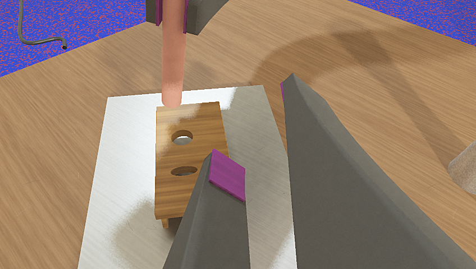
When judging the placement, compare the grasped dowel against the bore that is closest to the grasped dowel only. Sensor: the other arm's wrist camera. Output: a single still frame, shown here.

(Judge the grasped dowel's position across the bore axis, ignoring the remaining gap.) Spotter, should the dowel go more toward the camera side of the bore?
No
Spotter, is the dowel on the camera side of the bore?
Yes
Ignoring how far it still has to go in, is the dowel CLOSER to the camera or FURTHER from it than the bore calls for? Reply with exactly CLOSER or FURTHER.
CLOSER
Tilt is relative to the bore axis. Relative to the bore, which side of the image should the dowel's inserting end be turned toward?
Right
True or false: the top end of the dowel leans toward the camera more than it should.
True
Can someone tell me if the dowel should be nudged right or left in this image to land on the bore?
It should be nudged right.
